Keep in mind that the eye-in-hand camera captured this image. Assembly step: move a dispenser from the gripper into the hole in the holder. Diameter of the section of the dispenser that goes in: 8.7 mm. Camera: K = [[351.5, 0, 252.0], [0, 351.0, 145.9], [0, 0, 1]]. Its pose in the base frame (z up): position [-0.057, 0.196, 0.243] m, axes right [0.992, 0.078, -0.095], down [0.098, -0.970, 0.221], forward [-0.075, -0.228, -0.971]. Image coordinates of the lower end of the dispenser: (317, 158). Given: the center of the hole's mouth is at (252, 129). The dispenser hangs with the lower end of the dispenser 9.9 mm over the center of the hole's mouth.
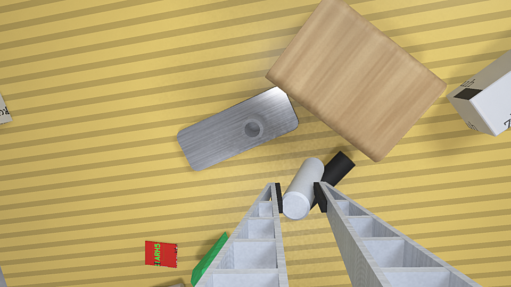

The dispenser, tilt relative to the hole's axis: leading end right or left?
Right

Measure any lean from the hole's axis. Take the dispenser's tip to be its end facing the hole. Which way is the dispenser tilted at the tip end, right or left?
Right

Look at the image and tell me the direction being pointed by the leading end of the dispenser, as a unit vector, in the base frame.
[0.20, 0.02, -0.98]

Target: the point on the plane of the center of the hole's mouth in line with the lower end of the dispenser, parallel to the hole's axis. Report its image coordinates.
(315, 154)

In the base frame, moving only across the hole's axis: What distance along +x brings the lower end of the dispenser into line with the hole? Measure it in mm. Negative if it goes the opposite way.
-40.9

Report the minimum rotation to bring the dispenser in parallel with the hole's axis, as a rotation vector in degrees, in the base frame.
[-1, 11, 0]

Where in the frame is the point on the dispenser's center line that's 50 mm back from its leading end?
(304, 185)

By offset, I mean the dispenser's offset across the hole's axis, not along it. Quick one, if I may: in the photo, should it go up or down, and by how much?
Up, 15.2 mm

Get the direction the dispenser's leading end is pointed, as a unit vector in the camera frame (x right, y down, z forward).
[0.29, -0.22, 0.93]

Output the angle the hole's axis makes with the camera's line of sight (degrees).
11 degrees

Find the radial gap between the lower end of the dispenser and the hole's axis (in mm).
42.6 mm
